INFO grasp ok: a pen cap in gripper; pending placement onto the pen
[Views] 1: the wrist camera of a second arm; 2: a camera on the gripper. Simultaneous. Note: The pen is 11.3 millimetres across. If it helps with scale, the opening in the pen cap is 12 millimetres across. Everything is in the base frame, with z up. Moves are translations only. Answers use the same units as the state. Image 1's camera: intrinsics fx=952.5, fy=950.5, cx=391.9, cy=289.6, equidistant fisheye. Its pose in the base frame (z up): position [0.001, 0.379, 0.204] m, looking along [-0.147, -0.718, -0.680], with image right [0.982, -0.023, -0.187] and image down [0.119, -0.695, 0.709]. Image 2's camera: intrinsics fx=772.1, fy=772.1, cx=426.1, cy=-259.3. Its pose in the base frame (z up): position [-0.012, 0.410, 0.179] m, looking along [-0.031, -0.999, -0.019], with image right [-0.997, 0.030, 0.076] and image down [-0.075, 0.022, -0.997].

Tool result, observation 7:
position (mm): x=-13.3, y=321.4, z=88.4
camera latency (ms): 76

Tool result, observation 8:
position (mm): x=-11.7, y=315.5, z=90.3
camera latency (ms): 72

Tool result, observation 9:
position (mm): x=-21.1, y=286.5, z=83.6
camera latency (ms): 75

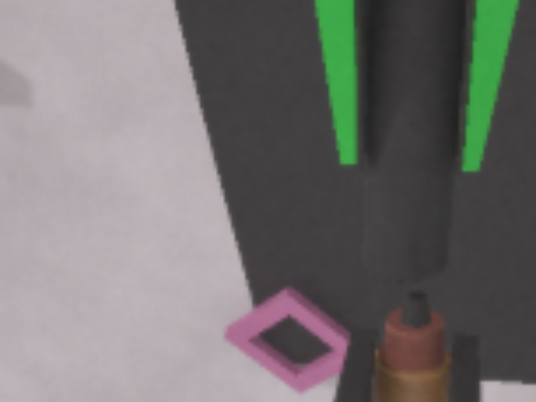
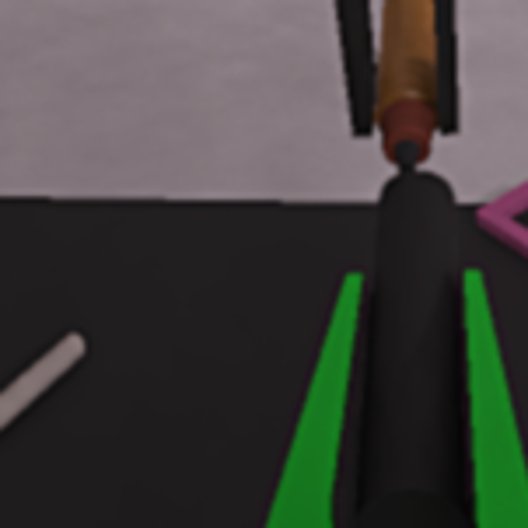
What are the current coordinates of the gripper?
x=-21.1, y=286.5, z=83.6

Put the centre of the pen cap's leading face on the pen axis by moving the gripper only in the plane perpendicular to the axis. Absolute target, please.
x=-19.0, y=285.9, z=81.8
